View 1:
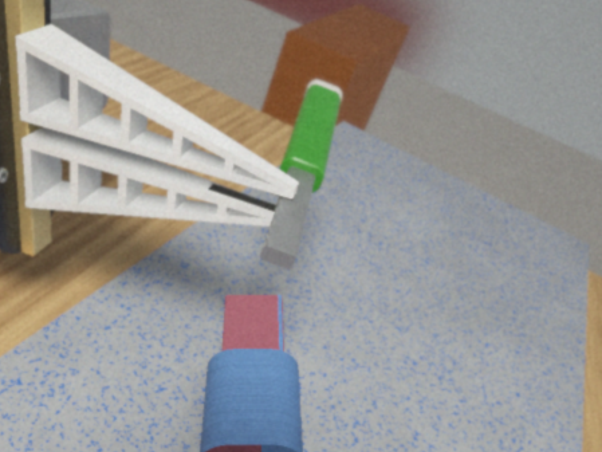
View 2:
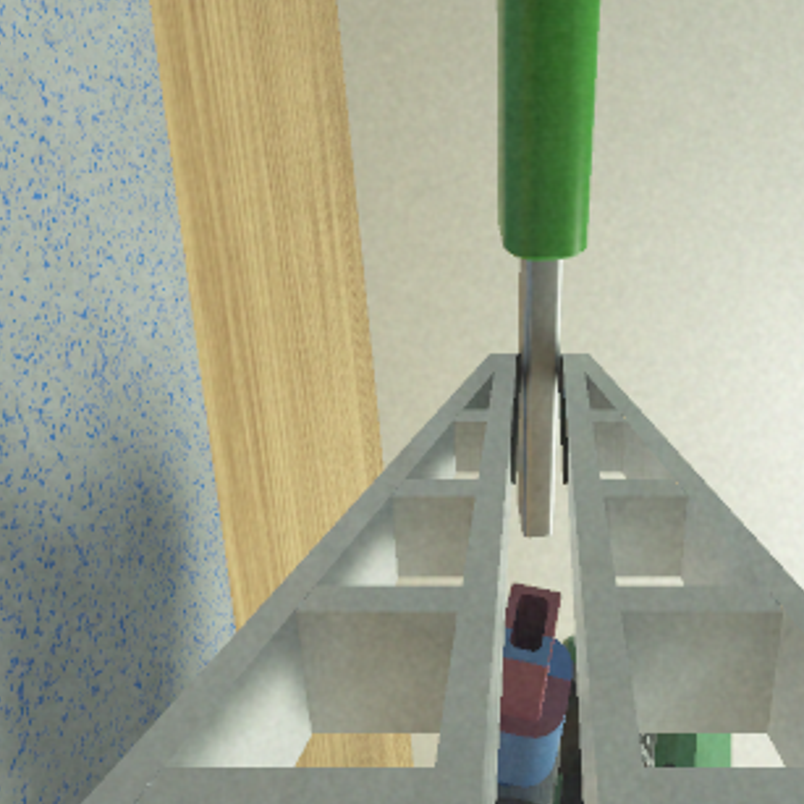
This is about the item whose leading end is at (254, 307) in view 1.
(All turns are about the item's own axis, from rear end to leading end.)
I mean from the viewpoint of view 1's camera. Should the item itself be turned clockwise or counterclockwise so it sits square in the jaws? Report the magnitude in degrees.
0°
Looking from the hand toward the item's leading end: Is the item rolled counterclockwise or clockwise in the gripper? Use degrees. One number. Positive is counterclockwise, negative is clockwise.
0
